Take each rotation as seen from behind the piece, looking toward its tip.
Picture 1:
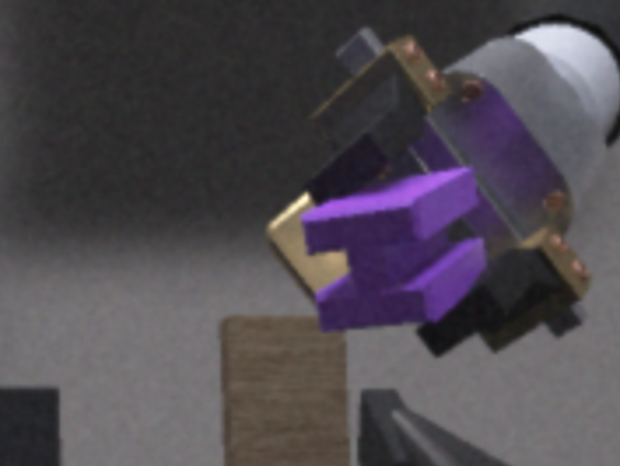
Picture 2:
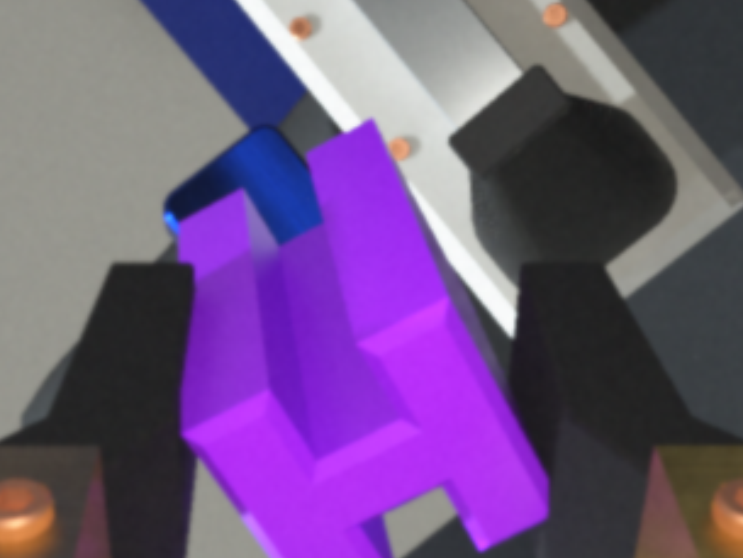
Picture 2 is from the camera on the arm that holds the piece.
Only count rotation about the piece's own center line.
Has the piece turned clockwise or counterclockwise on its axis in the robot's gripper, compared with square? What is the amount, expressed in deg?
counterclockwise, 28°
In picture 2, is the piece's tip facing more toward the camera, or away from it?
away
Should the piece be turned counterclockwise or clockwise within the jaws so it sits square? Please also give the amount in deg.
clockwise, 28°
